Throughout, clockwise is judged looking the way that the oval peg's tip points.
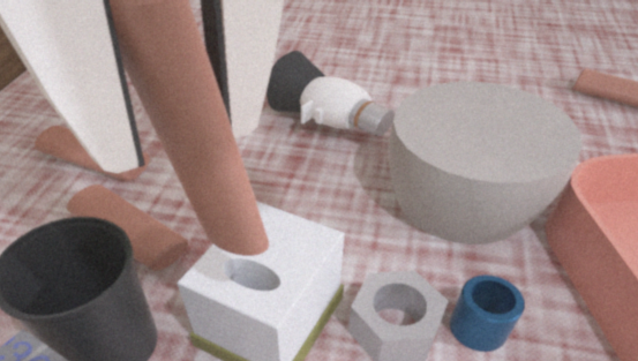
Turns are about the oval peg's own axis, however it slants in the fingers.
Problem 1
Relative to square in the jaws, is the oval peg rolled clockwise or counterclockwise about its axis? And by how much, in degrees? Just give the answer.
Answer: counterclockwise, 17°
